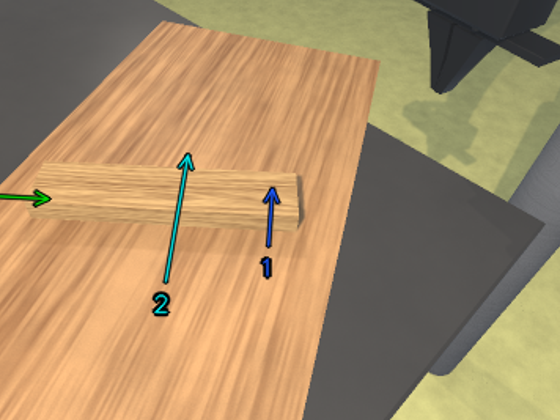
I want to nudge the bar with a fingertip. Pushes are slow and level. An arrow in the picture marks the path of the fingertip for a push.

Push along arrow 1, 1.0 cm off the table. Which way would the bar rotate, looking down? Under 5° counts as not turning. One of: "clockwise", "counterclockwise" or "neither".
counterclockwise

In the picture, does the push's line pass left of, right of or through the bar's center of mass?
Right of it

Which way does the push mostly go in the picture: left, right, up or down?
up
